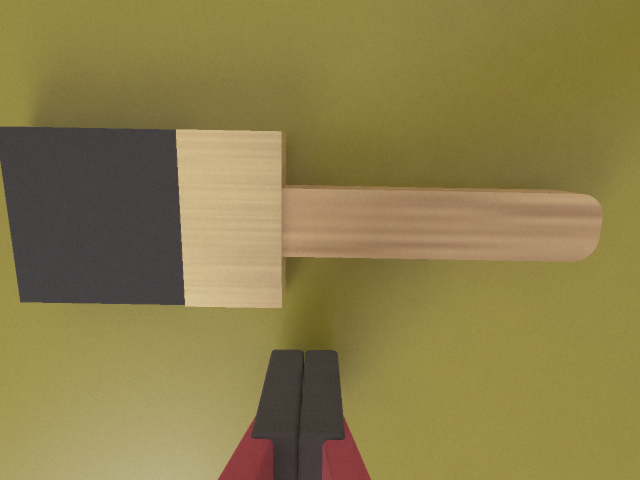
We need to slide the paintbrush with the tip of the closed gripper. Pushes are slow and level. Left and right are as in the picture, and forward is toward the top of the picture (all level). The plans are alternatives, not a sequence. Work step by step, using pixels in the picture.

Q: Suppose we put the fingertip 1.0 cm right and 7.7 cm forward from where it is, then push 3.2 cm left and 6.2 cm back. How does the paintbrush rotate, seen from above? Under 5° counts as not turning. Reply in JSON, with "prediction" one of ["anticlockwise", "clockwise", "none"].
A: Center of mass: (257, 219)
Path: (339, 121) to (227, 341)
Looking along the push, its line passes 0.8 cm left of the center of mass.
Pushing on the left turns it clockwise.
Answer: {"prediction": "clockwise"}

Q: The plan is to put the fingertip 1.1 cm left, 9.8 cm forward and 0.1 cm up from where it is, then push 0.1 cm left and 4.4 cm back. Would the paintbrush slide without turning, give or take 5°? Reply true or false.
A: Center of mass: (257, 219)
Path: (256, 32) to (258, 208)
Looking along the push, its line passes 0.1 cm left of the center of mass.
That leaves almost no lever to turn it.
Answer: true

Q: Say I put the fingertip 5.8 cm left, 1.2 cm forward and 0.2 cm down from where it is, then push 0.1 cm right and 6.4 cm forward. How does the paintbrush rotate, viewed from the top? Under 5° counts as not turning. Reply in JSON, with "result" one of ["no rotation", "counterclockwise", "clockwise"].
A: Center of mass: (257, 219)
Path: (108, 348) to (86, 123)
Looking along the push, its line passes 4.5 cm left of the center of mass.
Pushing on the left turns it clockwise.
Answer: {"result": "clockwise"}

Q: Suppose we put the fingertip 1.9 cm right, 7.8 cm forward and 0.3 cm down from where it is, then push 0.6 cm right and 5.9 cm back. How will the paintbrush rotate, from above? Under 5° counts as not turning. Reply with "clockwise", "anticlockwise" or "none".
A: Center of mass: (257, 219)
Path: (372, 118) to (388, 327)
Looking along the push, its line passes 3.4 cm left of the center of mass.
Pushing on the left turns it clockwise.
Answer: clockwise

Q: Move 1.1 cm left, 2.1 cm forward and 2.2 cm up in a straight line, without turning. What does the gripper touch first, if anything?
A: Path of the gripper's tip: (304, 389) to (253, 363)
Height above the table: 0.7 cm to 2.9 cm
Nothing is in the way.
Answer: Nothing

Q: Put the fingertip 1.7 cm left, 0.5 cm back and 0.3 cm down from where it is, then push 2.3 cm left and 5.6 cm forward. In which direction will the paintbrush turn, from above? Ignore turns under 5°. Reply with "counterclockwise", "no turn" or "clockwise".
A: Center of mass: (257, 219)
Path: (249, 398) to (159, 217)
Looking along the push, its line passes 2.6 cm left of the center of mass.
Pushing on the left turns it clockwise.
Answer: clockwise
